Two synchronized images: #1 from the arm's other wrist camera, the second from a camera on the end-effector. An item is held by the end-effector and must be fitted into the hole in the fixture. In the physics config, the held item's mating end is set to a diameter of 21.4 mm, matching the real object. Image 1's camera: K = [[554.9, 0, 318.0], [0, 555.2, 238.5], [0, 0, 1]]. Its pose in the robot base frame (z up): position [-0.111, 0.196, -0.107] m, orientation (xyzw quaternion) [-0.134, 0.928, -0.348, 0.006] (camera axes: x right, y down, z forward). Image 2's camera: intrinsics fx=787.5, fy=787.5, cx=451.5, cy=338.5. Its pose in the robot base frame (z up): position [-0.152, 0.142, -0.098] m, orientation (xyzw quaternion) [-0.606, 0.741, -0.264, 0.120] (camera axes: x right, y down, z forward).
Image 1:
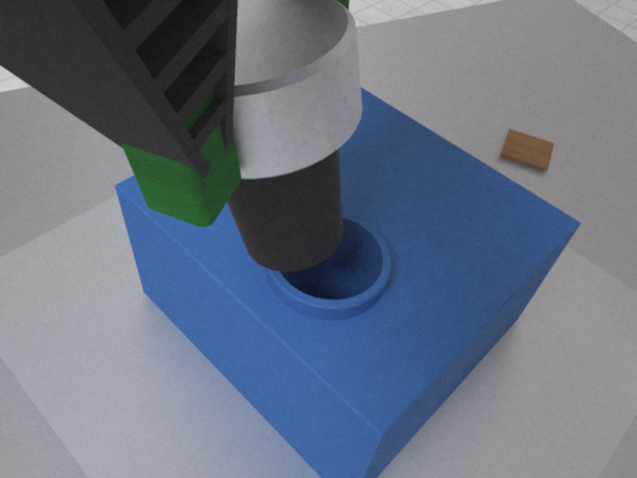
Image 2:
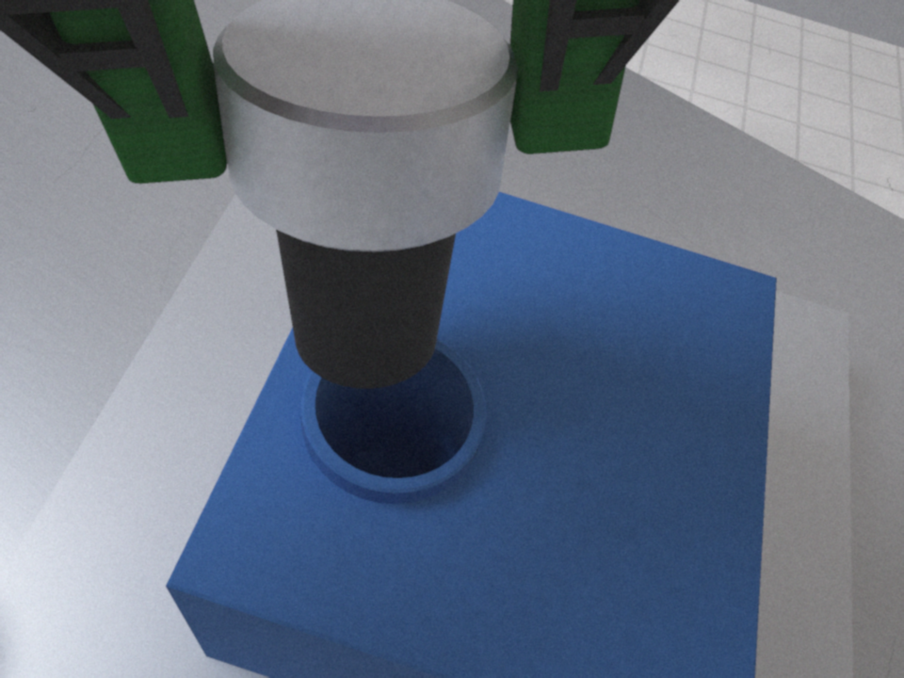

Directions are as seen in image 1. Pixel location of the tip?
[293, 233]
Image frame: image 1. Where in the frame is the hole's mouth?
[329, 254]
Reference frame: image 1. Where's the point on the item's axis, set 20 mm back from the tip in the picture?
[275, 151]
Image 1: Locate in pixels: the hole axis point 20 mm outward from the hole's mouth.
[340, 184]
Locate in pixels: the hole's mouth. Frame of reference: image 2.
[395, 403]
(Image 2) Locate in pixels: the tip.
[366, 335]
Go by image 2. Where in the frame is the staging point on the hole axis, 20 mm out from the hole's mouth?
[409, 325]
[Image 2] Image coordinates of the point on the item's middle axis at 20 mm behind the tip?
[367, 216]
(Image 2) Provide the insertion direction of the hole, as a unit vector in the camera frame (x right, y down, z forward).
[-0.14, 0.54, 0.83]
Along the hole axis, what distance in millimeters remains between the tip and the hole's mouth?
7.5 mm
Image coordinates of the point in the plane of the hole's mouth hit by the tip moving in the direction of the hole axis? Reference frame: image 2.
[363, 363]
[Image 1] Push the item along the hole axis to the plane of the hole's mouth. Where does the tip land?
[291, 257]
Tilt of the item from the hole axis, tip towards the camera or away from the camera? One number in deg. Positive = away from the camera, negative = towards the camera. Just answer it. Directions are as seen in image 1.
-2
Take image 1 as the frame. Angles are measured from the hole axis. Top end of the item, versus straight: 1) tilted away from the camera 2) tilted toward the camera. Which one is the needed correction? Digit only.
2
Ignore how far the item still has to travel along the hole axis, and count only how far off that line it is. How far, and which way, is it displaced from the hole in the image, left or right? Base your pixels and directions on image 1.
7.6 mm left
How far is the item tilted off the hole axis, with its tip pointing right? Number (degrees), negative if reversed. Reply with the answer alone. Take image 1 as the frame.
+12
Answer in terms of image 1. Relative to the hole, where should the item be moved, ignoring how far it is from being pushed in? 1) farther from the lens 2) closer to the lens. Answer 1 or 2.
1
